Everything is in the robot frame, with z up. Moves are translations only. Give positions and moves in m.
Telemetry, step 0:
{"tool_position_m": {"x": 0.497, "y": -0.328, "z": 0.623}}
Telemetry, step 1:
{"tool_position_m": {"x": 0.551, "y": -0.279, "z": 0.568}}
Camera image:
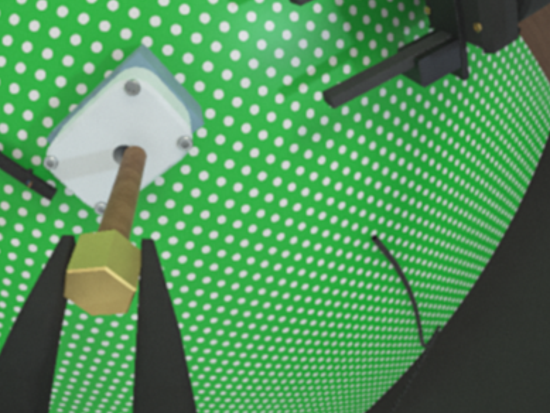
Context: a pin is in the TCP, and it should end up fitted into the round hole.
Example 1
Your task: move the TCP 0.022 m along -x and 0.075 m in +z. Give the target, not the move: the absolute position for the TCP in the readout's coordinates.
{"x": 0.529, "y": -0.279, "z": 0.643}
